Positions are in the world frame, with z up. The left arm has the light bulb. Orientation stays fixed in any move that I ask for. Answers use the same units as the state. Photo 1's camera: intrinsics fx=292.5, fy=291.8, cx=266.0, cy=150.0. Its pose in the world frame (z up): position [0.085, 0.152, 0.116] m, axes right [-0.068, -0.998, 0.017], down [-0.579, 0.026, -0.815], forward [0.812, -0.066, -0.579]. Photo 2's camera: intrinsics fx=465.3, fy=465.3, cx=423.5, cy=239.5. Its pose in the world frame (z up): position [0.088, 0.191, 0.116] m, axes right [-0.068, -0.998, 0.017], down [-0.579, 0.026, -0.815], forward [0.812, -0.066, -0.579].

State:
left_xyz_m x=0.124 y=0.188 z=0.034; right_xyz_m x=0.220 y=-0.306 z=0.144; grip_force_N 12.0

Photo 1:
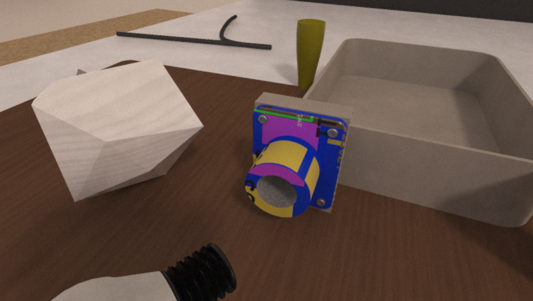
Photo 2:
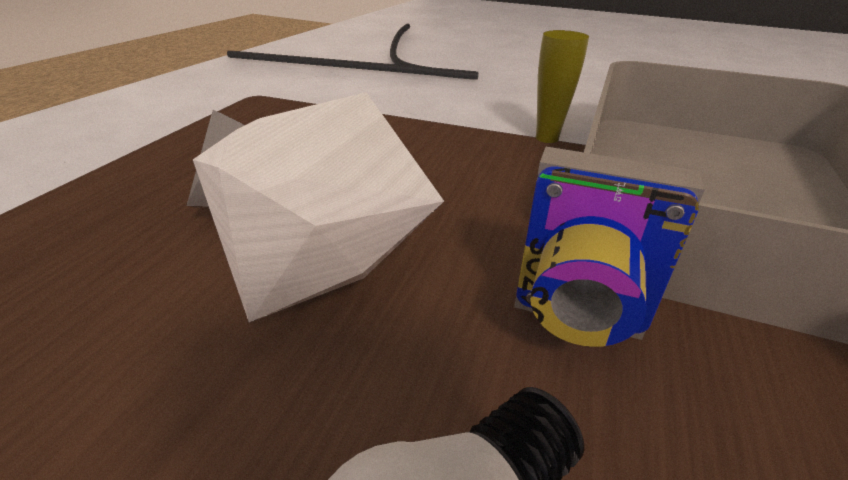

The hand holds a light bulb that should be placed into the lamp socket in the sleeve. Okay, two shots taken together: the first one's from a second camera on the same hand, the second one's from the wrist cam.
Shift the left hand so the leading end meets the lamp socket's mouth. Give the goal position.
x=0.159 y=0.168 z=0.032
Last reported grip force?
12.0 N
